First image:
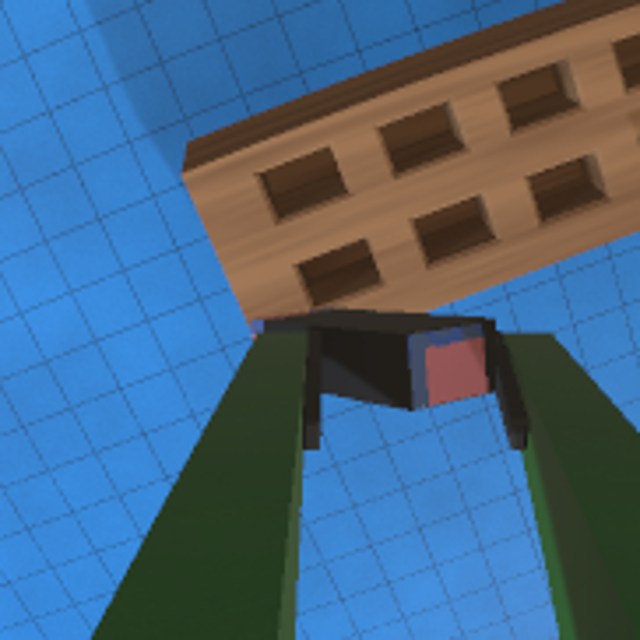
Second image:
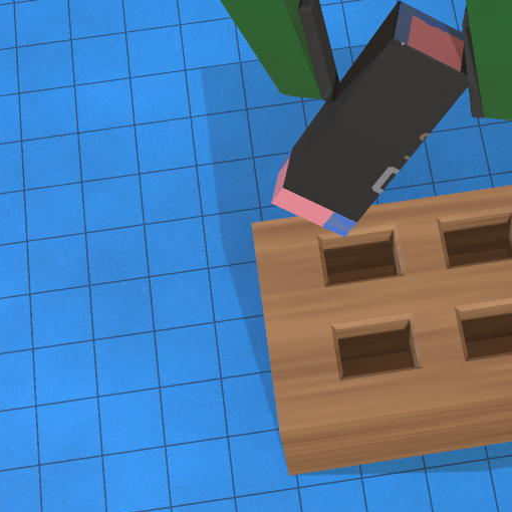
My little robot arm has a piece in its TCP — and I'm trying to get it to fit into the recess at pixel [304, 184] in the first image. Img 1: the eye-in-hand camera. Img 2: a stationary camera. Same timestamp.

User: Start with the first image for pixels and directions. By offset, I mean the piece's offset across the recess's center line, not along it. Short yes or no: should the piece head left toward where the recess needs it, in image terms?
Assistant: No

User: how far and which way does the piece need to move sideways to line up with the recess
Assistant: 7.1 mm right

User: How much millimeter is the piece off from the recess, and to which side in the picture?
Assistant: 7.1 mm to the left

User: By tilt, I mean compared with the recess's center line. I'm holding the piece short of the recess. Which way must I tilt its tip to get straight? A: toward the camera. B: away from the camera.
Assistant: A

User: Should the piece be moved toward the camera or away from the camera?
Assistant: toward the camera

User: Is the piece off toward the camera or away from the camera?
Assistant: away from the camera

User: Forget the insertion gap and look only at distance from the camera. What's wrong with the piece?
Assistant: Too far from the camera.

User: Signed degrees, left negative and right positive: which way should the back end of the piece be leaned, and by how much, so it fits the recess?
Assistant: -28.3°

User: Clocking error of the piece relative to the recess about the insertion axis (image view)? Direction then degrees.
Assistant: CW 20.3 deg

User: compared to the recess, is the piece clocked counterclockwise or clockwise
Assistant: clockwise

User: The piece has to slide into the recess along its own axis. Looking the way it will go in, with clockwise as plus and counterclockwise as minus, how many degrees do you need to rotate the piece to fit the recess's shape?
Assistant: -20.3°
